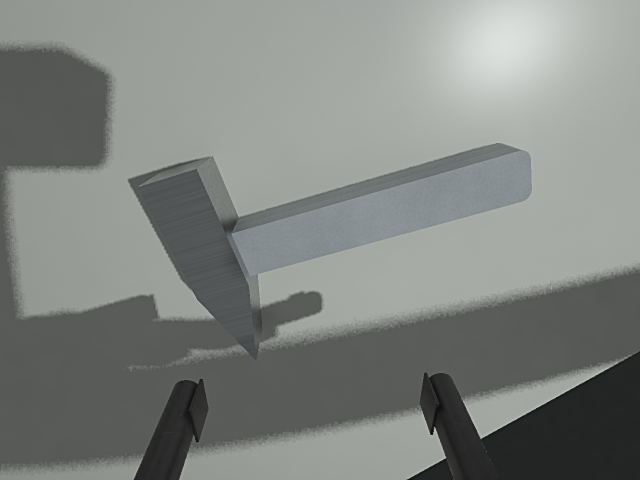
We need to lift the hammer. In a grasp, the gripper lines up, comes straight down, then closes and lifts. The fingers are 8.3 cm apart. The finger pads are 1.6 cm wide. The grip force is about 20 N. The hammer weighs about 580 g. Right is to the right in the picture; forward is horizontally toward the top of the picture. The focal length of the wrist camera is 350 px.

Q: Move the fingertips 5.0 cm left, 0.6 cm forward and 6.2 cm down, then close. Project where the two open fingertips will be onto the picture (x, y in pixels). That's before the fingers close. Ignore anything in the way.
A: (141, 292) and (296, 289)

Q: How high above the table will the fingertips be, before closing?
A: 2.0 cm

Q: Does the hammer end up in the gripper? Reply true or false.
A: true

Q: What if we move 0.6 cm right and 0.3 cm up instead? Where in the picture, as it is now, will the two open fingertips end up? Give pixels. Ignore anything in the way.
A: (219, 400) and (438, 394)

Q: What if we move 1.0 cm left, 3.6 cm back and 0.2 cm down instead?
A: (194, 451) and (386, 445)

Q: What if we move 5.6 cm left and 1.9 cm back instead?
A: (71, 432) and (278, 425)

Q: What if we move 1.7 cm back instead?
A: (211, 425) and (416, 419)

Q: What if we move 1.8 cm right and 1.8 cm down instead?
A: (258, 359) and (450, 354)

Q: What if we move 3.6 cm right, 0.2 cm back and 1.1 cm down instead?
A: (300, 372) and (497, 367)

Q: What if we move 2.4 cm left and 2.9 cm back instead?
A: (158, 446) and (357, 439)

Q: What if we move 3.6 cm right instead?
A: (299, 391) and (512, 385)
